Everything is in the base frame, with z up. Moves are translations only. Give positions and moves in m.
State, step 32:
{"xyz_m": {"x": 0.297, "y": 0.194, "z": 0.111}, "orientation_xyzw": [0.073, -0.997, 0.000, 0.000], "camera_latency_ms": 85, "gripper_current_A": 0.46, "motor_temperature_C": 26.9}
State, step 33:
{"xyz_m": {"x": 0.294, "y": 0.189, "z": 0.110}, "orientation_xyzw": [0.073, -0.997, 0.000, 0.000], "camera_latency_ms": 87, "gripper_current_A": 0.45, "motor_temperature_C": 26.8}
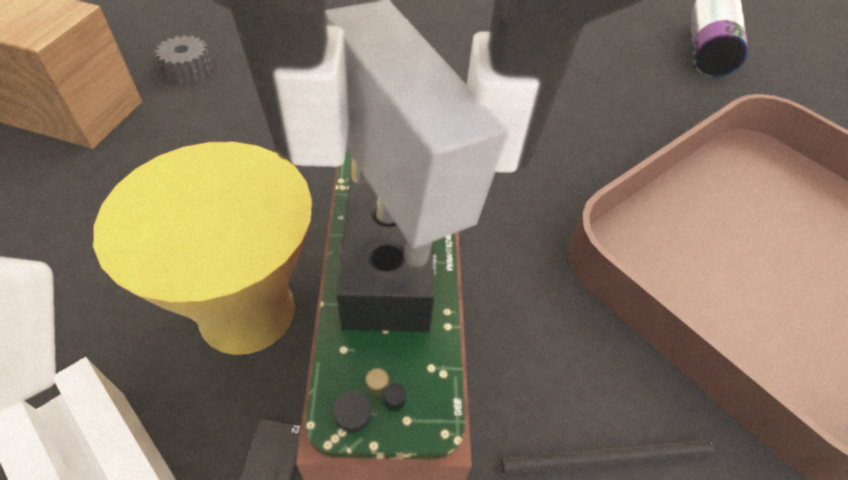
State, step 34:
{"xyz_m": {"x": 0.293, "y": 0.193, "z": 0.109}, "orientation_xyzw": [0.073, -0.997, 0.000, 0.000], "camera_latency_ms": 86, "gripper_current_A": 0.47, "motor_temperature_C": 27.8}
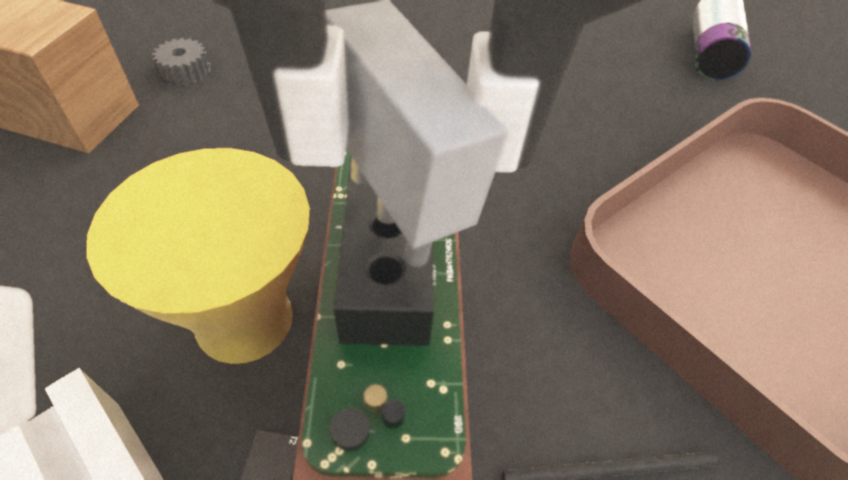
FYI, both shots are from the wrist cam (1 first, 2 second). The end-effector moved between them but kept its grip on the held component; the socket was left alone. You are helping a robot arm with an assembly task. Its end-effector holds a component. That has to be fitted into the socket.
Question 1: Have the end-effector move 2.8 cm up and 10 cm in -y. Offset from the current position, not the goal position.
{"x": 0.000, "y": -0.100, "z": 0.028}

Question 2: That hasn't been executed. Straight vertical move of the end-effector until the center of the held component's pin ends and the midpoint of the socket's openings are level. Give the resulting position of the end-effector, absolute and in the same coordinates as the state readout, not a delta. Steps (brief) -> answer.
Now at {"x": 0.293, "y": 0.193, "z": 0.109}
Move by {"x": 0.000, "y": 0.000, "z": -0.005}
x: 0.293 + 0.000 = 0.293
y: 0.193 + 0.000 = 0.193
z: 0.109 - 0.005 = 0.104
So: {"x": 0.293, "y": 0.193, "z": 0.104}

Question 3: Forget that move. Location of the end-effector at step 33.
{"x": 0.294, "y": 0.189, "z": 0.110}
